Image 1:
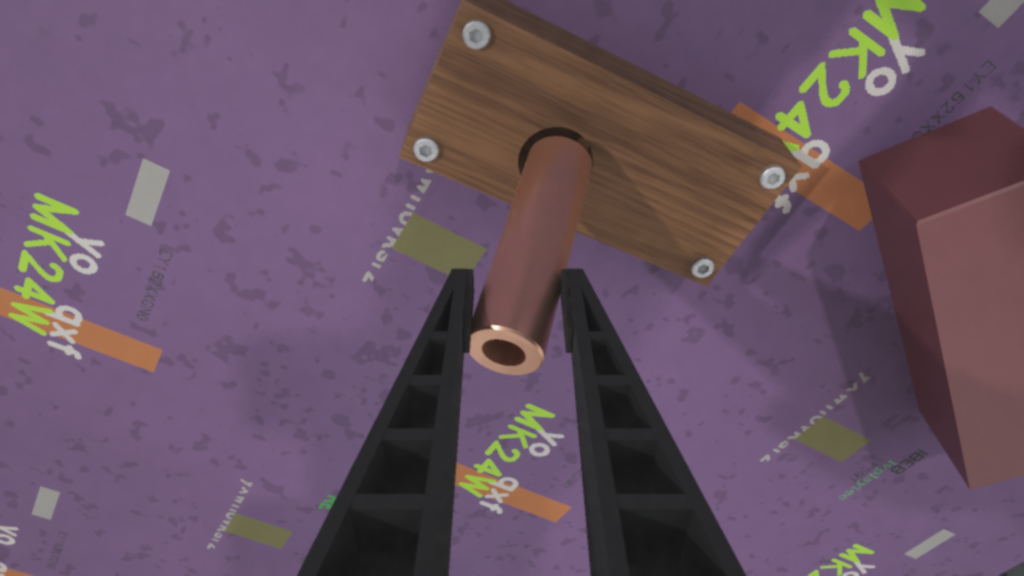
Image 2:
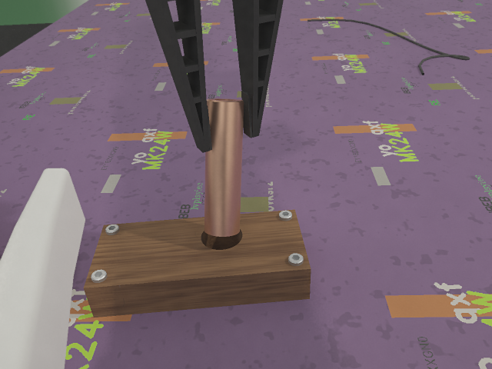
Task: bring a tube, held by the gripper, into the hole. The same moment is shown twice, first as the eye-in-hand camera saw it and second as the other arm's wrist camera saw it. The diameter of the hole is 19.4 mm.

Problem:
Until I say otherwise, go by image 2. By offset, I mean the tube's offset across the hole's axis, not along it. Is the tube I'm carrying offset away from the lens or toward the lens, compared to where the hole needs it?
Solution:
It's offset toward the lens.
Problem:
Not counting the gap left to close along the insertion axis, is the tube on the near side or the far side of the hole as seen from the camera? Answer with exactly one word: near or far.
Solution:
near
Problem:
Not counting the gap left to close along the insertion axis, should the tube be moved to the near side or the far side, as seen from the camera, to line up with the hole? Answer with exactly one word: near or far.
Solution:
far
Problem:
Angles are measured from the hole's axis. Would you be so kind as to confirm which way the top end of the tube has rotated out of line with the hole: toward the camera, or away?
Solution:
Away
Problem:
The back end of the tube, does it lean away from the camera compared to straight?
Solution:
Yes
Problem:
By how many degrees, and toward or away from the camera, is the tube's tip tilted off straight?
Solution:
18.4 degrees, toward the camera.
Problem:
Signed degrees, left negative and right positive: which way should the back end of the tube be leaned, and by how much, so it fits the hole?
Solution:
-6.8°
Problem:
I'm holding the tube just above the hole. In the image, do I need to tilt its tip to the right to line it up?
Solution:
Yes
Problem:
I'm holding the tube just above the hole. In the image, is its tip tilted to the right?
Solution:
No
